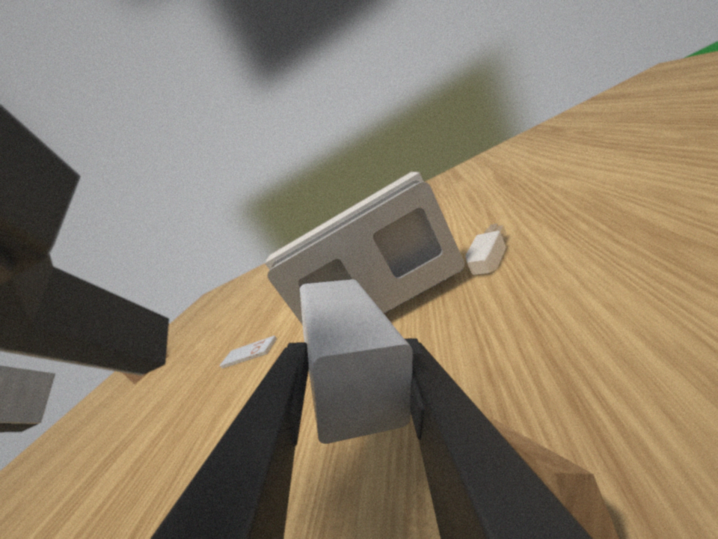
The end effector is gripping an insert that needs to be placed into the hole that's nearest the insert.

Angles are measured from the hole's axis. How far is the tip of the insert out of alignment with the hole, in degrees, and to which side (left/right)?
8 degrees, left

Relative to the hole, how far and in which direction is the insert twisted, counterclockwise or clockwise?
It's twisted 29° clockwise.

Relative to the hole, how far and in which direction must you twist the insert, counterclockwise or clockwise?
Twist it 29° counterclockwise.

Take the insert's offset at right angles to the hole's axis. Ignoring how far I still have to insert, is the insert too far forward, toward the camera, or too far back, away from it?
It's too far forward.

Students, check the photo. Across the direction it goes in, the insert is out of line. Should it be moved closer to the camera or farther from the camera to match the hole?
Farther

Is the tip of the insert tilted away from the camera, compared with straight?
Yes
